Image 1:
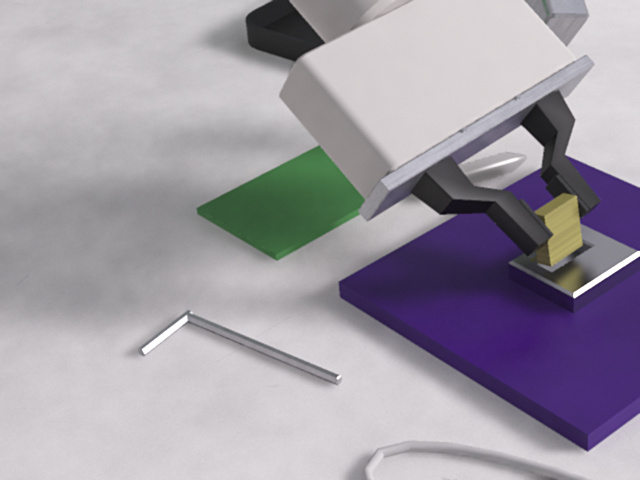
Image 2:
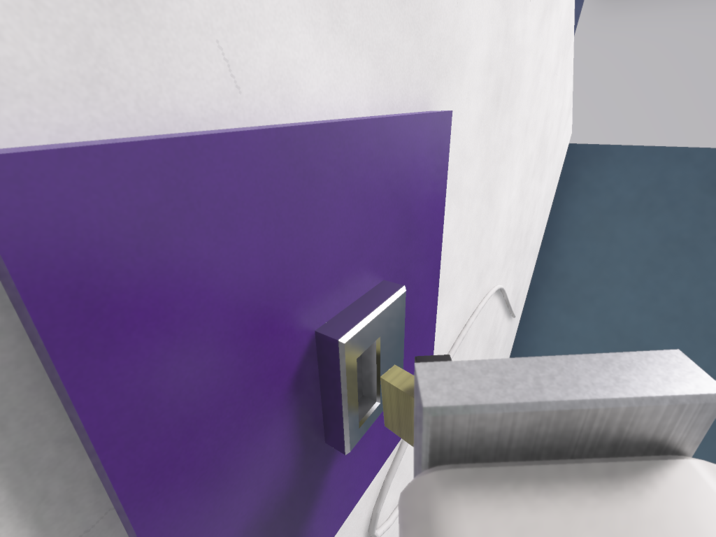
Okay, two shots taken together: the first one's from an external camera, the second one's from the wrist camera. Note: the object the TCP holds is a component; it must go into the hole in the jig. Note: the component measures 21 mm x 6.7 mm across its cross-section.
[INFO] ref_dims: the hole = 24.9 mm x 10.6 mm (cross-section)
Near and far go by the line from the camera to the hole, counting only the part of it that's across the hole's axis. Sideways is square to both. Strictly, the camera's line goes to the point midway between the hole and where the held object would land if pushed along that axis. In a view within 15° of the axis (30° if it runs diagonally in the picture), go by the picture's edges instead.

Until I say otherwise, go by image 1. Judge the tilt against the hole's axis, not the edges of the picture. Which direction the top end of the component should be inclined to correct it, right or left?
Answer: It should be inclined to the right.
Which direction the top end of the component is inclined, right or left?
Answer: It is inclined to the left.
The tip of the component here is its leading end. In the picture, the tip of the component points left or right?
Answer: right
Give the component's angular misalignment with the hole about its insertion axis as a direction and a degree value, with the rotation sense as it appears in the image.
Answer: anticlockwise 4 deg
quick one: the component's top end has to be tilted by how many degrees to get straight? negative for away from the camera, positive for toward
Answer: +8°
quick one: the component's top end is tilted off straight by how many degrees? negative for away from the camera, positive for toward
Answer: -8°
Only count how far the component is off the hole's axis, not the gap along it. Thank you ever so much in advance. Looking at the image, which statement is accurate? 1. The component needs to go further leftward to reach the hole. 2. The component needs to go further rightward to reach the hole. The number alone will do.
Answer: 2
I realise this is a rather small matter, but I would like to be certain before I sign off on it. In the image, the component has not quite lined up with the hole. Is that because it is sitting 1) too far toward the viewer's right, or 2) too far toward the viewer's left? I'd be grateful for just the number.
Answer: 2
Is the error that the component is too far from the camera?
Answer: No
